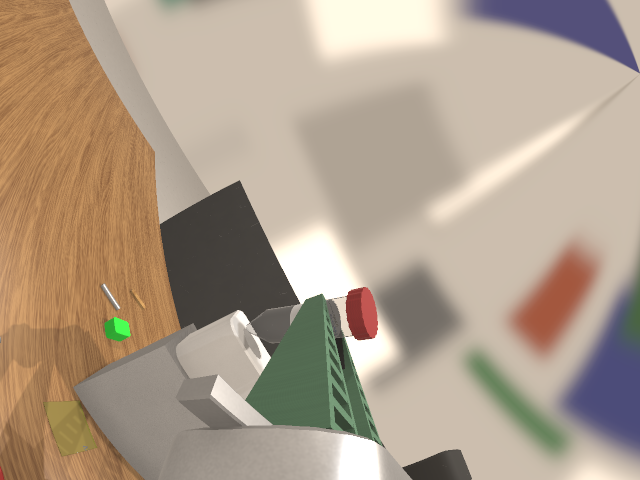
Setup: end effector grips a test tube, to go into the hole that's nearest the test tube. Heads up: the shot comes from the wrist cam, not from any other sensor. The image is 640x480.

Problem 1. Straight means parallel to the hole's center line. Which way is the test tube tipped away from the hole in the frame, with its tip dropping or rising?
rising
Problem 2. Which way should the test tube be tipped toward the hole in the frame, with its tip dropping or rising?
dropping
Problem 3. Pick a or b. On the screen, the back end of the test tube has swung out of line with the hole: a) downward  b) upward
a
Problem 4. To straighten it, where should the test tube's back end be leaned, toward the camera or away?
It should be leaned away from the camera.
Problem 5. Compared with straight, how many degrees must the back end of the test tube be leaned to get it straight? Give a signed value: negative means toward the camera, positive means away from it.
+31°
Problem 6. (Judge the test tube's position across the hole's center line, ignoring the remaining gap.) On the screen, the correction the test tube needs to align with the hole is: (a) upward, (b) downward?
(b) downward
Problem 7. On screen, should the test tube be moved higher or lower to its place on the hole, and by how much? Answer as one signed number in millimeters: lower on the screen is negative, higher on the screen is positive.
-12 mm
